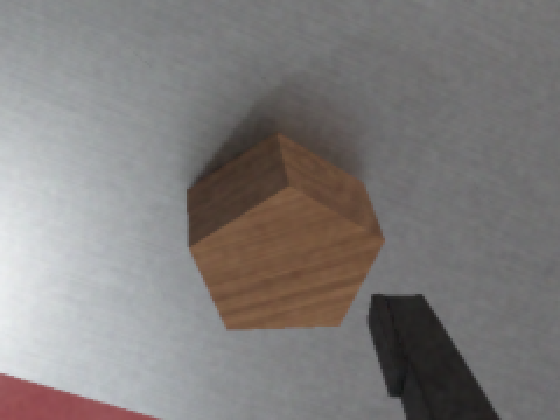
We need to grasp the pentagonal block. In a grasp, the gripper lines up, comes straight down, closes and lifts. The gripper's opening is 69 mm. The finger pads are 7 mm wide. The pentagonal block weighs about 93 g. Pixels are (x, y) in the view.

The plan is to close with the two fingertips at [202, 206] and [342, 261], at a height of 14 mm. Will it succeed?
No.
